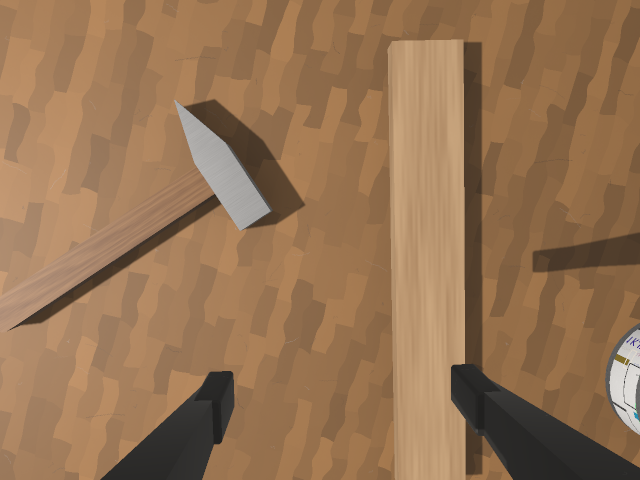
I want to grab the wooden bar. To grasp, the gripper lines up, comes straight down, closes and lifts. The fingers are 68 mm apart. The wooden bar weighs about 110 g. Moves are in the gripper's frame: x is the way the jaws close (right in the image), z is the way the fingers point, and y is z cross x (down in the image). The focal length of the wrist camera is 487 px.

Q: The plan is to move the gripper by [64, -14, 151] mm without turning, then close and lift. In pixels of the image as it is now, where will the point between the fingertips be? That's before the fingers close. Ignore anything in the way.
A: [427, 271]

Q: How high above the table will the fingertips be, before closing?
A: 12 mm

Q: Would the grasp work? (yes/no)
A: yes

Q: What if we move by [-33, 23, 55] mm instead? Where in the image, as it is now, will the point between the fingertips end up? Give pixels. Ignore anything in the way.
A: [257, 394]
